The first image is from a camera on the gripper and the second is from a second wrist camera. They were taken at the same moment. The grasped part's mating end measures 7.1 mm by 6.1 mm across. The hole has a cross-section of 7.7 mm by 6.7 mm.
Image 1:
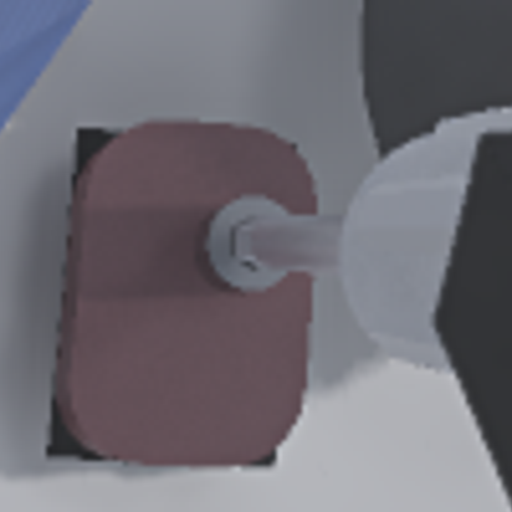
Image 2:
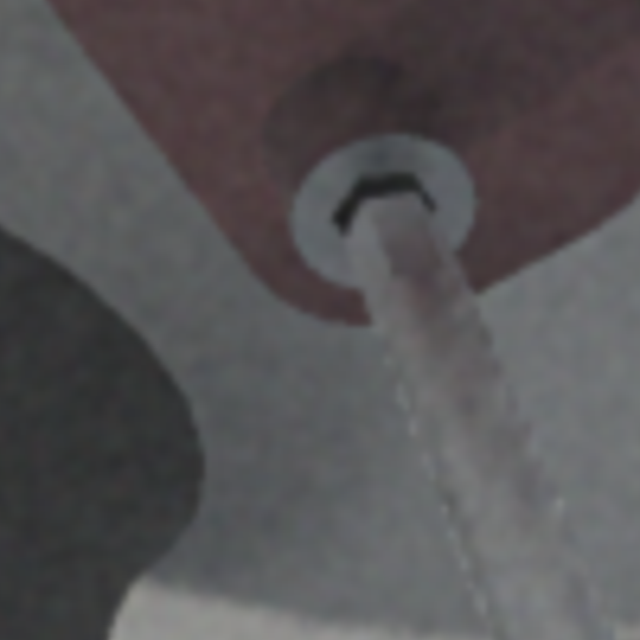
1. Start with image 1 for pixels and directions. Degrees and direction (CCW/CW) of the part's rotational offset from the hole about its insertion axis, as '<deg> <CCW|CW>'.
7 CCW
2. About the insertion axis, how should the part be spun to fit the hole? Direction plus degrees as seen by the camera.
CW 7°
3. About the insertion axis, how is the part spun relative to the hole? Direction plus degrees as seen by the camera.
CCW 7°
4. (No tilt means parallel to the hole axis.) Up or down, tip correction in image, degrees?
Down 6°
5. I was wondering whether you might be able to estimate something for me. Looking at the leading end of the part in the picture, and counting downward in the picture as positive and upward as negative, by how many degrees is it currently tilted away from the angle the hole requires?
-6°
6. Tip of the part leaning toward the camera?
No
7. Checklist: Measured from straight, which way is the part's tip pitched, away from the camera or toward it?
The tip is pitched 3° away from the camera.
